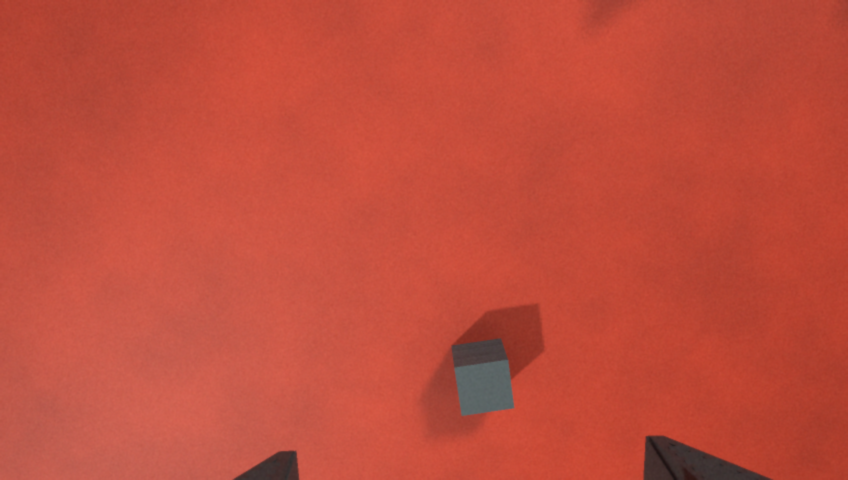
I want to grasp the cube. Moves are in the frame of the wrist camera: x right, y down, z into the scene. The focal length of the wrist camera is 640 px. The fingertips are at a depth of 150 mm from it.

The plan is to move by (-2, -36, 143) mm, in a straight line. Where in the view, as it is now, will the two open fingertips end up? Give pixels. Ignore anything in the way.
(355, 282) and (531, 275)

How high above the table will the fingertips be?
-13 mm

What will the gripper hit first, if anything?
The table

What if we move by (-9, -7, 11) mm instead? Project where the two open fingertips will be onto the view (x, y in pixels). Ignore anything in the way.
(270, 435) and (592, 422)

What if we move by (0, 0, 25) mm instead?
(316, 443) and (613, 431)

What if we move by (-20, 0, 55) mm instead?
(269, 413) and (521, 402)

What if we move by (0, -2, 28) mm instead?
(319, 430) and (608, 418)

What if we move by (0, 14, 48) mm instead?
(329, 465) and (590, 454)

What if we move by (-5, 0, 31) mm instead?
(301, 436) and (587, 424)
